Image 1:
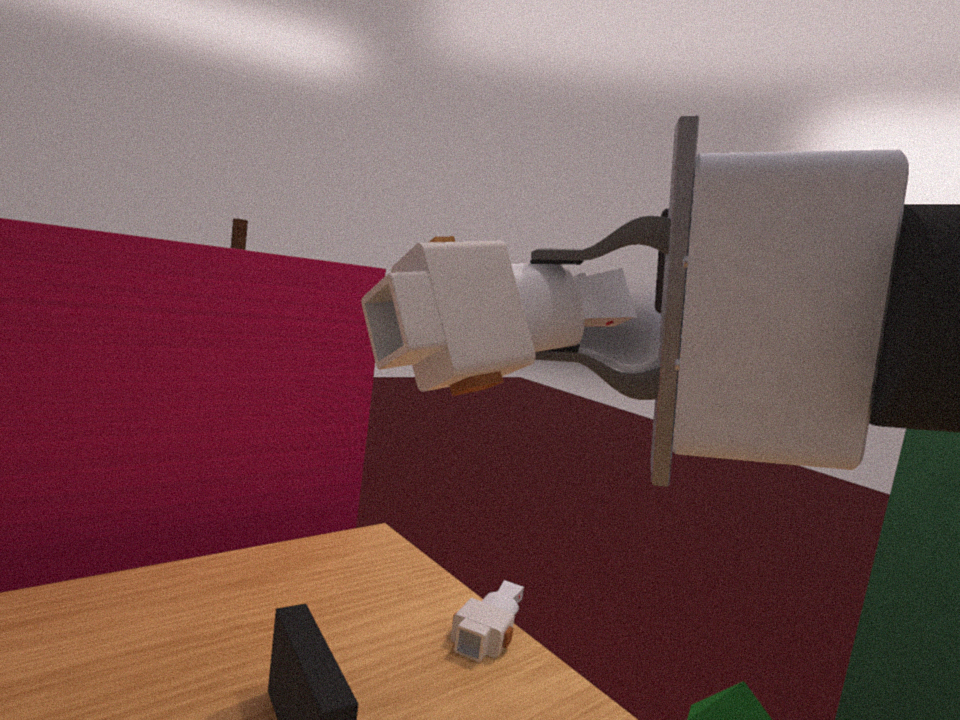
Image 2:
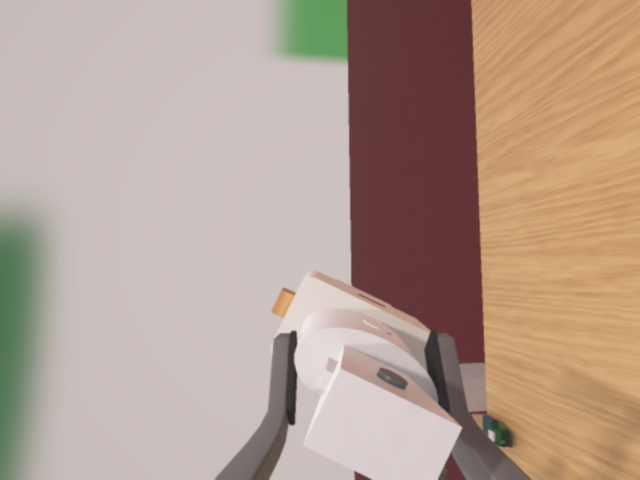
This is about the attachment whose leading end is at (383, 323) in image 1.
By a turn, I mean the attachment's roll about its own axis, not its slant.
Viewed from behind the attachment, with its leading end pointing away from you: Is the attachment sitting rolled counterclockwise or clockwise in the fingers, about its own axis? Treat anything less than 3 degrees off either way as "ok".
Clockwise
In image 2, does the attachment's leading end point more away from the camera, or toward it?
Away
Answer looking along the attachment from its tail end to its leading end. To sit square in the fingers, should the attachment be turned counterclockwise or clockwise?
Counterclockwise
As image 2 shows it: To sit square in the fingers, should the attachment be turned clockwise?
No
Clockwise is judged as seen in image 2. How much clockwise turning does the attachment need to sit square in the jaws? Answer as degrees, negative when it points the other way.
-26
